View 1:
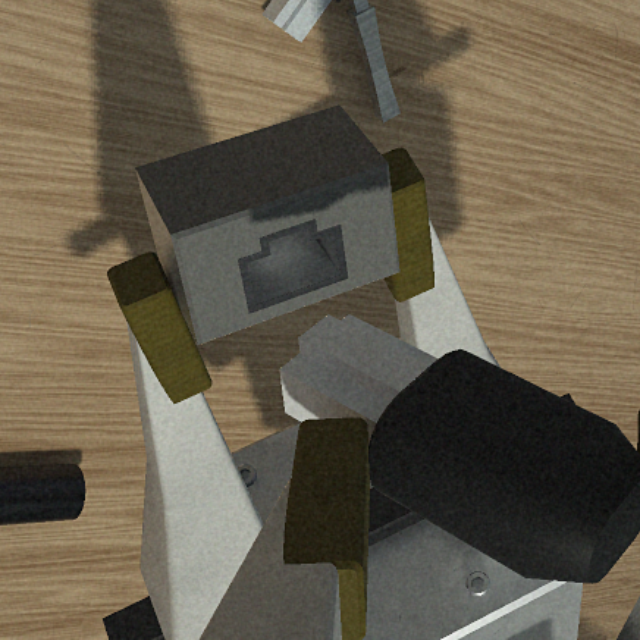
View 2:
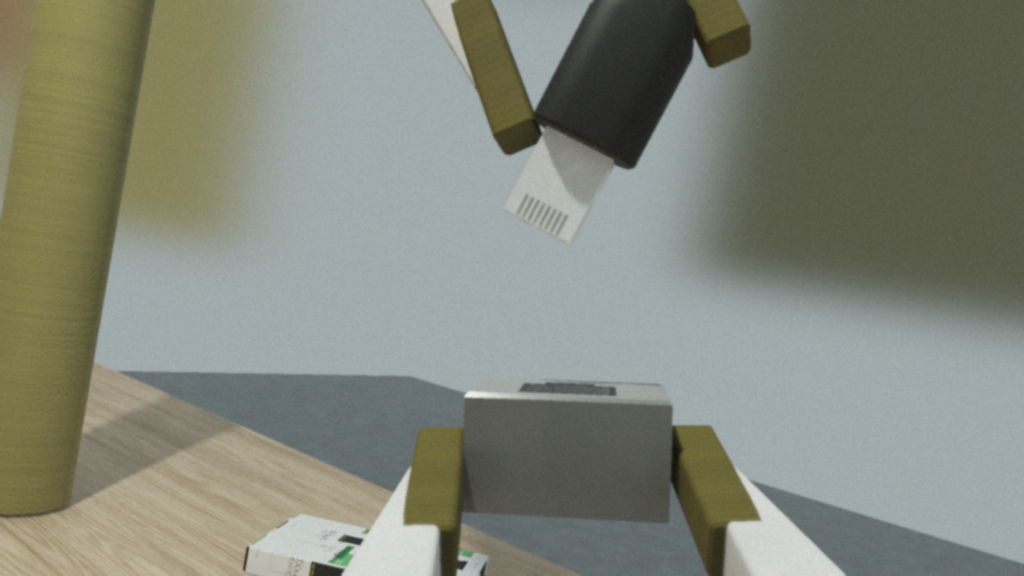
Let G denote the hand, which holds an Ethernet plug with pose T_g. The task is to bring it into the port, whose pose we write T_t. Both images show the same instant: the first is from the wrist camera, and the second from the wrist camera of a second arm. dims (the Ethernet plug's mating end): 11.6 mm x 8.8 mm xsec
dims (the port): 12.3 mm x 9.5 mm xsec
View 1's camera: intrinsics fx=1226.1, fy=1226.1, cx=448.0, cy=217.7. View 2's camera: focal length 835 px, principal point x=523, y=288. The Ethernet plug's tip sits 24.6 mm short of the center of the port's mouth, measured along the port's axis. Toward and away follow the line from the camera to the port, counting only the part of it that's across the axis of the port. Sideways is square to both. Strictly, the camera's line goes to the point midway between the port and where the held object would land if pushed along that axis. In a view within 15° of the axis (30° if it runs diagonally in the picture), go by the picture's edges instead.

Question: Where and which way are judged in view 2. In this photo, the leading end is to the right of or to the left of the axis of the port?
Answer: left
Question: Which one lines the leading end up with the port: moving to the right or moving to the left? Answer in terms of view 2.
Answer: right
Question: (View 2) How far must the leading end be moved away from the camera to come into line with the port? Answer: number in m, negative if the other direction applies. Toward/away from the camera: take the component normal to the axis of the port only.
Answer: -0.0068
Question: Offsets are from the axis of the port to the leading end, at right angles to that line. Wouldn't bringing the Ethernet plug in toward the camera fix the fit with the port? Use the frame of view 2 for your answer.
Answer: Yes
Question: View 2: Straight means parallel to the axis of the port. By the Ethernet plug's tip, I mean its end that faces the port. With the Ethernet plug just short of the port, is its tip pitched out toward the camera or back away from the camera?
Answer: Back away from the camera
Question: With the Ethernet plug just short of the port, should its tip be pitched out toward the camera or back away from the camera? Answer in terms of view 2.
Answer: Out toward the camera
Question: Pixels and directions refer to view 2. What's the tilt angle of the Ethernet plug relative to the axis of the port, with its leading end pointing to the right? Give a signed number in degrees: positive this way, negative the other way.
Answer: -26
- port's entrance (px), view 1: x=294, y=269
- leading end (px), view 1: x=315, y=361
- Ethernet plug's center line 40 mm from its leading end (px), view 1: x=619, y=524
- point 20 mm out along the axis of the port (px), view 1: x=353, y=360
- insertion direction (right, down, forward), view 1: [-0.45, -0.52, 0.72]
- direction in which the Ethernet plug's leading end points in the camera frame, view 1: [-0.80, -0.34, 0.50]
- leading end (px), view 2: x=538, y=228
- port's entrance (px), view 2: x=568, y=389
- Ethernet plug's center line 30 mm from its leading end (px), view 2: x=627, y=58
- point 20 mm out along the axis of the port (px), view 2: x=572, y=257
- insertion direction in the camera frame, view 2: [-0.03, 1.00, 0.02]
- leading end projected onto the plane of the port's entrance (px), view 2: x=533, y=382
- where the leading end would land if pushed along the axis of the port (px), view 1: x=245, y=245
